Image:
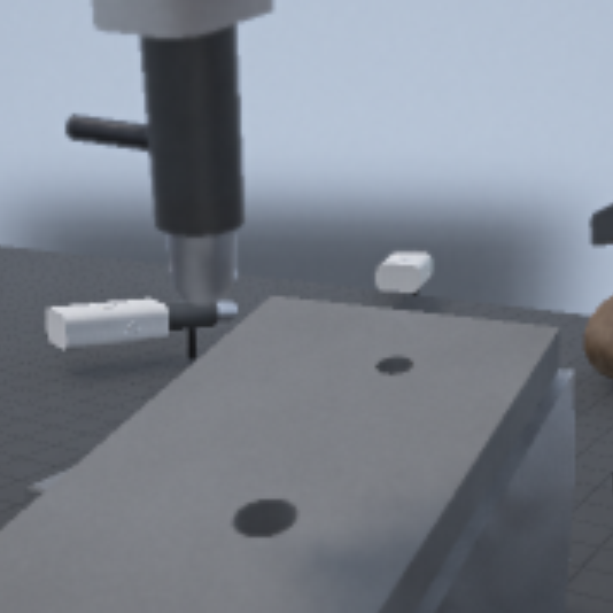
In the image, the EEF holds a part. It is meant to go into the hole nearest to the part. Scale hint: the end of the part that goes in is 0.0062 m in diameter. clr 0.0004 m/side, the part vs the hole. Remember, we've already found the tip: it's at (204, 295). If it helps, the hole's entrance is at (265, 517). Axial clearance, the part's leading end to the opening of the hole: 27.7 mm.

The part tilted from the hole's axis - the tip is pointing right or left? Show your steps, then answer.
Tip at (204, 295)
20 mm back along its center line: (191, 82)
If it were straight, that would be at (167, 84)
The difference has a component of 24.1 px right
At about 11.65 px/mm, that's 24.1 / 11.65 = 2.1 mm
Its rear end leans asin(2.1 / 20) = 6° that way, so its tip points left
Final answer: left
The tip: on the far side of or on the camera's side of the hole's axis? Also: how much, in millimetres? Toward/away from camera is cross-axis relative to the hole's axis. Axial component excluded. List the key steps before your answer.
Tip at (204, 295), hole at (265, 517)
Gap along the axis ≈ 27.7 mm
Pushed straight in, it lands at (246, 531)
Its miss has a component of 10.2 px towards the camera
Scale that way ≈ 5.44 px/mm
Offset = 10.2 / 5.44 = 1.9 mm
Final answer: 1.9 mm to the camera's side
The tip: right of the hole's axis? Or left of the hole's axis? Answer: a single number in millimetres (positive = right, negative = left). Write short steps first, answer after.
Tip at (204, 295), hole at (265, 517)
Gap along the axis ≈ 27.7 mm
Pushed straight in, it lands at (246, 531)
Its miss has a component of 20.6 px left
Scale that way ≈ 9.39 px/mm
Offset = 20.6 / 9.39 = 2.2 mm
Final answer: -2.2
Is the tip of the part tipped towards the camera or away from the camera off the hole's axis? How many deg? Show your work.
If it were straight, the part would be seen about 67° from end-on
It's seen about 67° from end-on
Its rear end leans 67 - 67 = 0°
Final answer: 0°
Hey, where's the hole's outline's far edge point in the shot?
(261, 499)
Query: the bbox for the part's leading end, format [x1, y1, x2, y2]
[181, 286, 227, 304]
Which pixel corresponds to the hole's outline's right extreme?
(297, 511)
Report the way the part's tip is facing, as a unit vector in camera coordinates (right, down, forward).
[0.00, 0.89, 0.45]
